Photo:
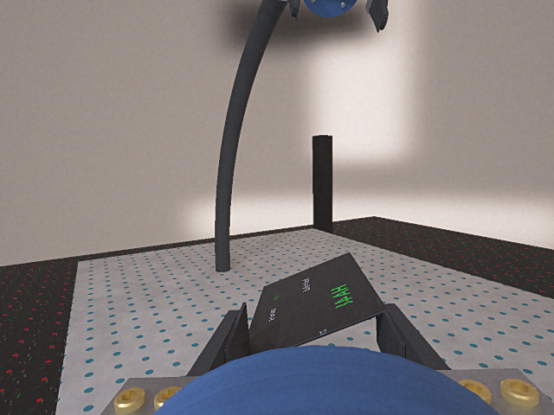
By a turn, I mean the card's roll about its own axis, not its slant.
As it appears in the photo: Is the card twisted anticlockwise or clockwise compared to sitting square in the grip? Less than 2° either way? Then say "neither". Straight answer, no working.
Anticlockwise
